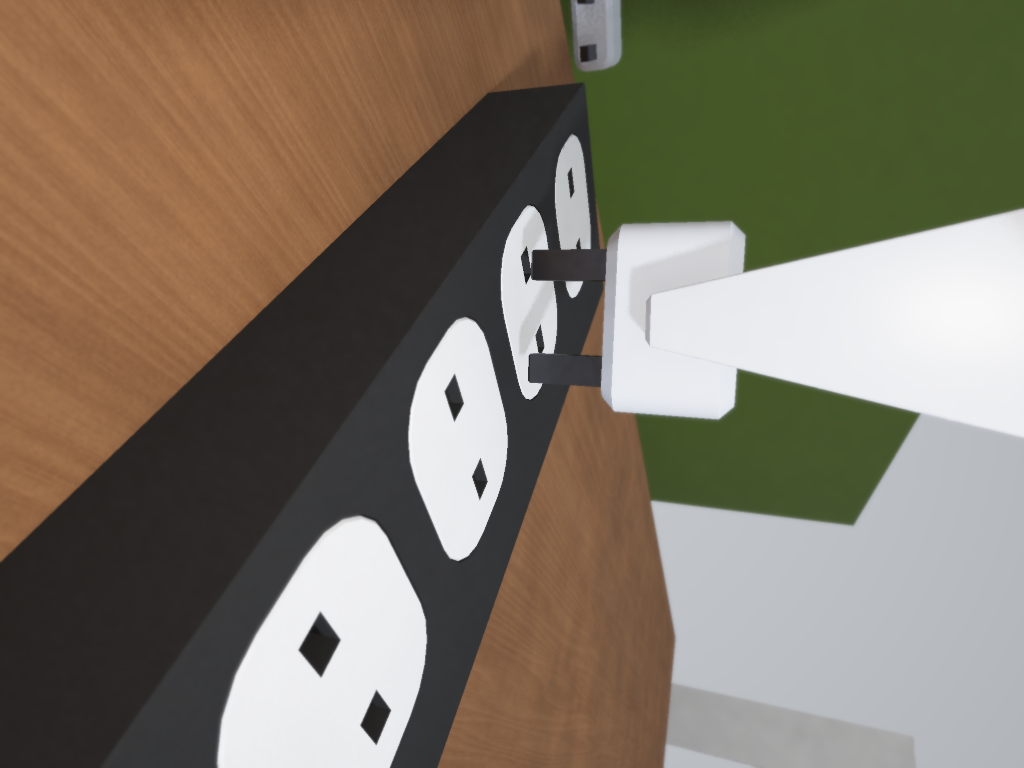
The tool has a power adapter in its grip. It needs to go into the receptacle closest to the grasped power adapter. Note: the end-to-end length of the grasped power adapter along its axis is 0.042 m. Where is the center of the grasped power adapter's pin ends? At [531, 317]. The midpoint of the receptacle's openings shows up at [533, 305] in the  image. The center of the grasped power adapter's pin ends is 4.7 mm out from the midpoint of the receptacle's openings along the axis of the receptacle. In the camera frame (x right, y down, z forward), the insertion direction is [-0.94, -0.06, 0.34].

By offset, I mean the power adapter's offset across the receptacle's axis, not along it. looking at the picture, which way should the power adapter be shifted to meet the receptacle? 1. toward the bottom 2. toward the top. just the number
2
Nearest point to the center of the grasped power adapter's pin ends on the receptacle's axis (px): [552, 305]
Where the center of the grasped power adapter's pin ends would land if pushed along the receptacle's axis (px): [511, 316]
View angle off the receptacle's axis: 72°
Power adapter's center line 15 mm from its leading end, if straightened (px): [600, 318]

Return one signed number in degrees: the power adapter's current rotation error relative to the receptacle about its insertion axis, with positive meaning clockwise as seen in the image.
35

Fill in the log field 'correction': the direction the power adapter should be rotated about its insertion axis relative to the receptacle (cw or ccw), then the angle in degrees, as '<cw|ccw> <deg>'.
ccw 35
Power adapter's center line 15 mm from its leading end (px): [600, 318]

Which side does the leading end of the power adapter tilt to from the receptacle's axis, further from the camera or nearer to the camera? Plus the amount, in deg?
0°

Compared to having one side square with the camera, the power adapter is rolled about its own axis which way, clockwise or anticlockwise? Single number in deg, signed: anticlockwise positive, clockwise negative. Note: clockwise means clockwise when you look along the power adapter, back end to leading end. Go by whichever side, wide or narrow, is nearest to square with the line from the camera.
0

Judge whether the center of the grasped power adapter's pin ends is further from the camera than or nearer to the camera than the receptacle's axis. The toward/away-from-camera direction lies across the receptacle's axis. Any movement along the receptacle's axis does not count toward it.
Nearer
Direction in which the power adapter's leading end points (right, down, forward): [-0.94, -0.06, 0.34]
